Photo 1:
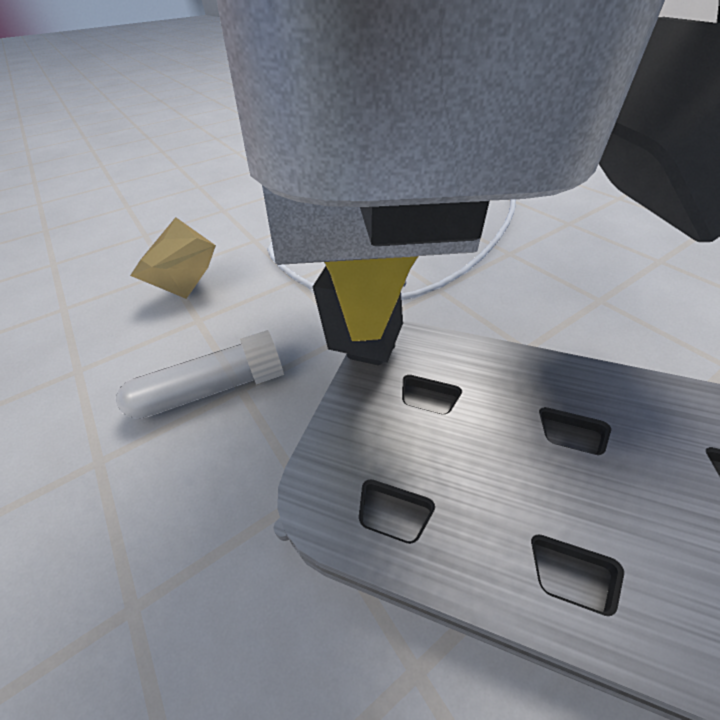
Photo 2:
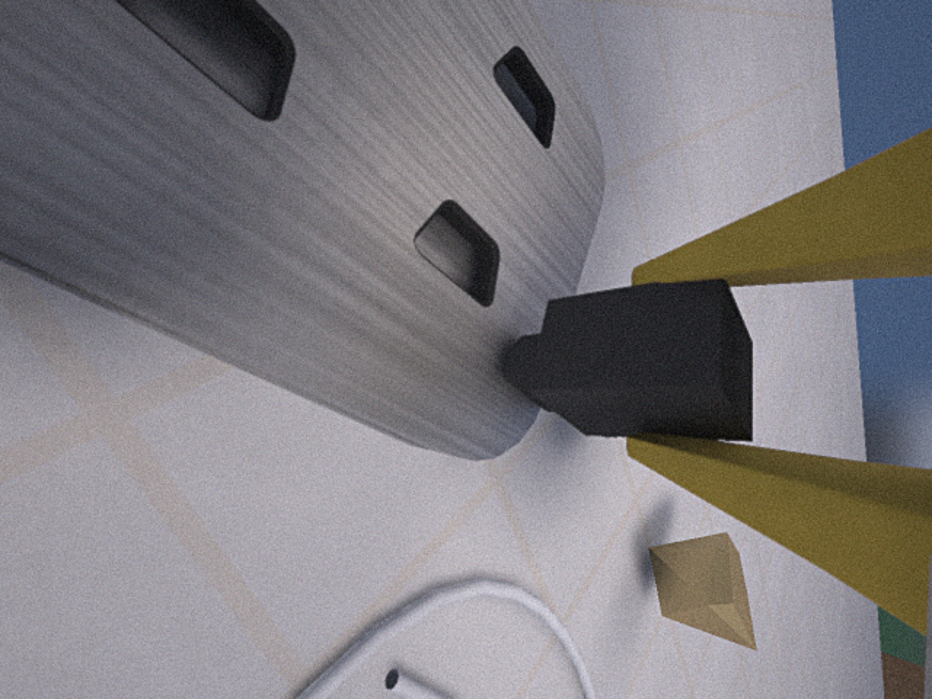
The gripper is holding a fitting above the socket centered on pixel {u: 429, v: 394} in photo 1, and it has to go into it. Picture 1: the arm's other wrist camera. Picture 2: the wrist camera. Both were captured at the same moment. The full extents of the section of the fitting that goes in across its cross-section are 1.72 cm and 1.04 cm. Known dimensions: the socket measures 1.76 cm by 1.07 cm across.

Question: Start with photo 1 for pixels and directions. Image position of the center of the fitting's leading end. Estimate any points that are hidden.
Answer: [368, 351]

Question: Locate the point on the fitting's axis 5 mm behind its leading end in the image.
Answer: [367, 342]

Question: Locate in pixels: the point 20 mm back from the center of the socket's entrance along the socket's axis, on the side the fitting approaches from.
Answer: [435, 349]

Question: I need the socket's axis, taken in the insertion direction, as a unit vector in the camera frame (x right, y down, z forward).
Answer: [0.05, 0.68, 0.73]

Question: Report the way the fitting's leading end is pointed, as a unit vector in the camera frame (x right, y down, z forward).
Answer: [0.12, 0.62, 0.77]

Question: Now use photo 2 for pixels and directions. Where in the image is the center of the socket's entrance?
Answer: [465, 251]

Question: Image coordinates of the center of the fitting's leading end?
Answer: [530, 372]

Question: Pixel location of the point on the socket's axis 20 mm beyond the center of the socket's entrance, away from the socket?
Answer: [564, 223]

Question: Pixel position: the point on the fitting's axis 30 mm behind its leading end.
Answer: [701, 362]

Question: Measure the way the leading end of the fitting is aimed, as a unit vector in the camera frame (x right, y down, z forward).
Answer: [-0.73, 0.08, 0.68]

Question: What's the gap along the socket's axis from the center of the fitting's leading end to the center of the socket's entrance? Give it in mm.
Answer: 1 mm

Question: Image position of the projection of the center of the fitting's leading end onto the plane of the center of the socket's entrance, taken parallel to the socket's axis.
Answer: [527, 372]

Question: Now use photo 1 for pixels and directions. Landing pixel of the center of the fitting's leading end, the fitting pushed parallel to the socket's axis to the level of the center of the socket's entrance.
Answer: [368, 353]

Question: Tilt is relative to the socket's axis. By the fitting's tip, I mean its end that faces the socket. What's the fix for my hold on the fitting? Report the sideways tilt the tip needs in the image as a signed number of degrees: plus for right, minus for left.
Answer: -4°

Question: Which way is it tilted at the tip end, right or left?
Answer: right

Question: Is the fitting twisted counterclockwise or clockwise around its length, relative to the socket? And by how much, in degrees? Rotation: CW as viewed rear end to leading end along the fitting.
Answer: 0°

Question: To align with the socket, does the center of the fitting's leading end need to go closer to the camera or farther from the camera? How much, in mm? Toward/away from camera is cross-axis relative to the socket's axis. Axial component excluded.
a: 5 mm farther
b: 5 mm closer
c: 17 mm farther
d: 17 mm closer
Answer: d

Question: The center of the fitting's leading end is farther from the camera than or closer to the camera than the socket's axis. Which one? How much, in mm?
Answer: farther, 17 mm

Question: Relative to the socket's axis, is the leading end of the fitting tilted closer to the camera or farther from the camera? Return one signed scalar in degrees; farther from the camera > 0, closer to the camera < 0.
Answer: +5

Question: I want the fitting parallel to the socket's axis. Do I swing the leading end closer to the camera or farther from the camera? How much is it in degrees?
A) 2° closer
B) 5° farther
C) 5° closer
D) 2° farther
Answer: C

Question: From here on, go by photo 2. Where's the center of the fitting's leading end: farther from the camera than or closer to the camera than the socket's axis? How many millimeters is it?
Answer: farther, 13 mm
